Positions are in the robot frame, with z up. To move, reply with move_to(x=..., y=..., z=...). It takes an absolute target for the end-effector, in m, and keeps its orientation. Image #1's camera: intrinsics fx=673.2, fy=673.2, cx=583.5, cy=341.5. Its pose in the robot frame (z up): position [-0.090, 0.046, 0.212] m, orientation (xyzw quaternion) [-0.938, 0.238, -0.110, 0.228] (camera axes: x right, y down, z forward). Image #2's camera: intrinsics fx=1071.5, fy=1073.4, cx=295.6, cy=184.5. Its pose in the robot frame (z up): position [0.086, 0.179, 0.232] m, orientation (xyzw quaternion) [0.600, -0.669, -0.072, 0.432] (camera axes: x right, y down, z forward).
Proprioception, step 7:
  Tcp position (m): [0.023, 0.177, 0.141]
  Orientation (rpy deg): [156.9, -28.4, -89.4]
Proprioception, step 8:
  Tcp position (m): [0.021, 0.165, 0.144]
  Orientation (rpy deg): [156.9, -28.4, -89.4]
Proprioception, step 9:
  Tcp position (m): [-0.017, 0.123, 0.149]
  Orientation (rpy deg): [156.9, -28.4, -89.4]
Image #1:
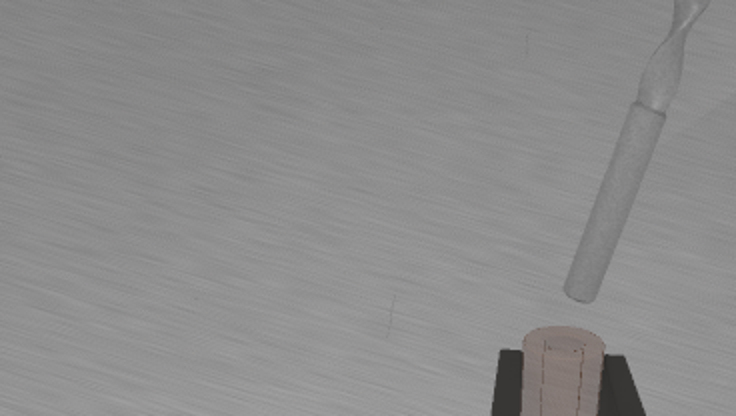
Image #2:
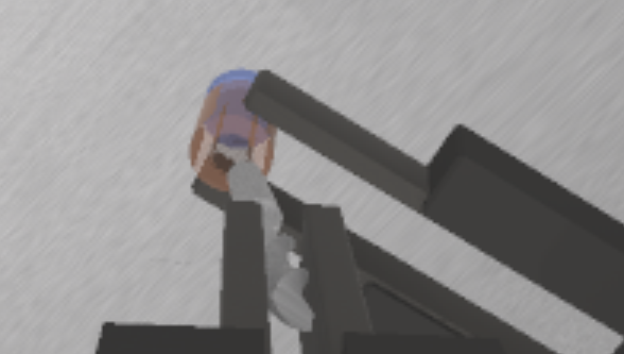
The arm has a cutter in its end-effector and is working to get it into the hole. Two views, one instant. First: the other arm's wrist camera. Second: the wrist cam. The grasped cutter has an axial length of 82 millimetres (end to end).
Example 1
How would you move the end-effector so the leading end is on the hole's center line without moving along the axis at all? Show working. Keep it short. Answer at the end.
Now at [-0.017, 0.123, 0.149]
Move by [0.000, 0.003, -0.002]
x: -0.017 + 0.000 = -0.017
y: 0.123 + 0.003 = 0.126
z: 0.149 - 0.002 = 0.147
Answer: move_to(x=-0.017, y=0.126, z=0.147)
